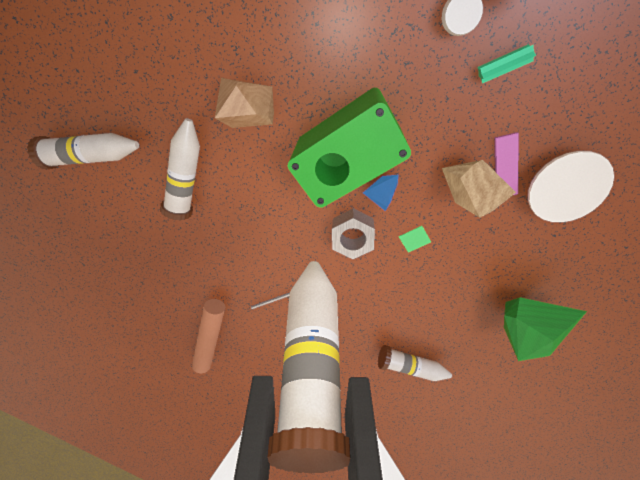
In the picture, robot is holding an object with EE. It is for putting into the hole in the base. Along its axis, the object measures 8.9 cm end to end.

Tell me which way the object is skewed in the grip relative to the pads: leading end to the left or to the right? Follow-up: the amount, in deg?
0 deg
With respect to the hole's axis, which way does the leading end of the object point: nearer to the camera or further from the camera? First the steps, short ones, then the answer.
If it were straight, the object would be seen about 37° from end-on
It's seen about 47° from end-on
Its tail end leans 47 - 37 = 10° further from the camera, so its leading end points nearer to the camera
So: Nearer
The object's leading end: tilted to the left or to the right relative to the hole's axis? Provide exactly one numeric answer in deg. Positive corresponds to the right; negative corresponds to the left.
-5
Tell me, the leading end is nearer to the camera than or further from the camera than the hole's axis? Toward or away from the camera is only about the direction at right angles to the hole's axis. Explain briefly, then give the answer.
Leading end at [314, 264], hole at [332, 169]
Gap along the axis ≈ 89.2 mm
Pushed straight in, it lands at [324, 192]
Its miss has a component of 23.3 px further from the camera
Scale that way ≈ 1.3 px/mm
Offset = 23.3 / 1.3 = 17.9 mm
So: Further
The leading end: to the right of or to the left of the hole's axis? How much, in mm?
3.3 mm left
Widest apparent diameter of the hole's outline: 35 px
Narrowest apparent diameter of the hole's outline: 33 px
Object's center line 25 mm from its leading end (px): [313, 304]
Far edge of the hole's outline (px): [330, 185]
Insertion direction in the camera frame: [0.07, -0.53, 0.84]
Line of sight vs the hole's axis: 21 deg
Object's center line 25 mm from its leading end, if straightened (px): [309, 297]
